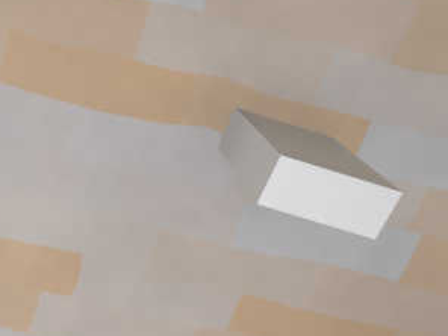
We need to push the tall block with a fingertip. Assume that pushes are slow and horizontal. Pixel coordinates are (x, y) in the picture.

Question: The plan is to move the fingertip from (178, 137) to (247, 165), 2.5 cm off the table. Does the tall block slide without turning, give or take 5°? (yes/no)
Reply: no
